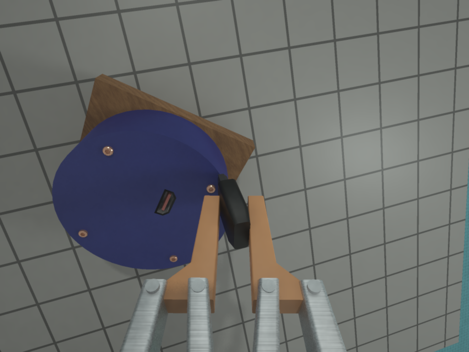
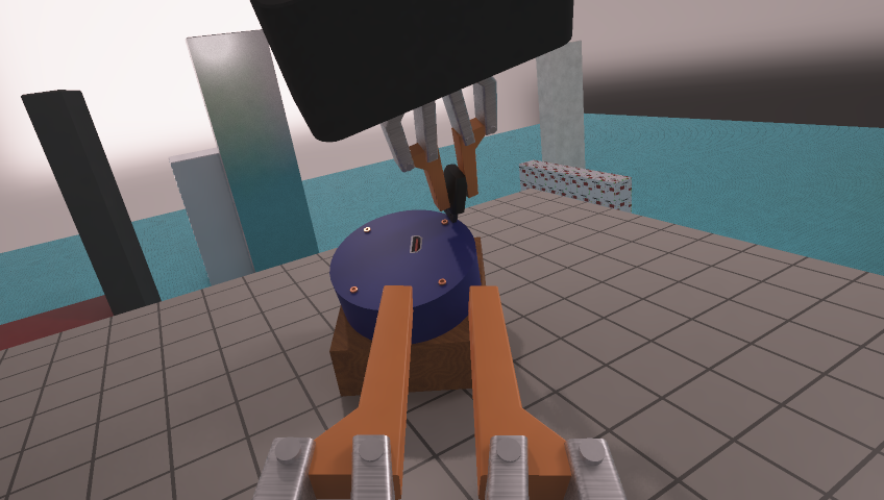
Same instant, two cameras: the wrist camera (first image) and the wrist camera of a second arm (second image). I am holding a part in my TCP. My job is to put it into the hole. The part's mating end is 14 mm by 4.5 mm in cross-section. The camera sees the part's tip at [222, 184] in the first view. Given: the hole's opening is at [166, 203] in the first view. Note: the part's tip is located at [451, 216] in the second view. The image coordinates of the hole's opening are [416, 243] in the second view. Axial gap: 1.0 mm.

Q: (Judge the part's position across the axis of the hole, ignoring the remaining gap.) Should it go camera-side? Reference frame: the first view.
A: No.
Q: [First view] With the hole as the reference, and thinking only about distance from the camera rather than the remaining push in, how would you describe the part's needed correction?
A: Further from the camera
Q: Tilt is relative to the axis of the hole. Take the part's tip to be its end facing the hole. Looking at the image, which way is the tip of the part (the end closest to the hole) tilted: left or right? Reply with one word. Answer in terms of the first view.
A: left
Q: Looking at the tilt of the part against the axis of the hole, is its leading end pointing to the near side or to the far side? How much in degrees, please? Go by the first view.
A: near side, 4.1 deg
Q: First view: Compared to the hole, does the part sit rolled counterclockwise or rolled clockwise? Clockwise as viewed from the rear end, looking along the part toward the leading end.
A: counterclockwise
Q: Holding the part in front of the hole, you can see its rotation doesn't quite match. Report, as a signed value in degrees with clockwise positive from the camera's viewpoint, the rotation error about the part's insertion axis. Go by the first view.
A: -26.6 degrees
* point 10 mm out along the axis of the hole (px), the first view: [163, 215]
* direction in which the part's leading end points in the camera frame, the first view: [-0.26, -0.58, 0.77]
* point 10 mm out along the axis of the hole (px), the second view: [413, 231]
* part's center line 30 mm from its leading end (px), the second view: [455, 178]
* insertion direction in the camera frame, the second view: [0.15, 0.75, 0.65]
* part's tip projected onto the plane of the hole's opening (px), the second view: [451, 217]
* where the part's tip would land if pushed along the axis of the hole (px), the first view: [222, 183]
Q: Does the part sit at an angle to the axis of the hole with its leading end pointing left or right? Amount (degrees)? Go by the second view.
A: left, 12.4 deg
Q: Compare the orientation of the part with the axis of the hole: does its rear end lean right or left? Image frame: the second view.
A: right
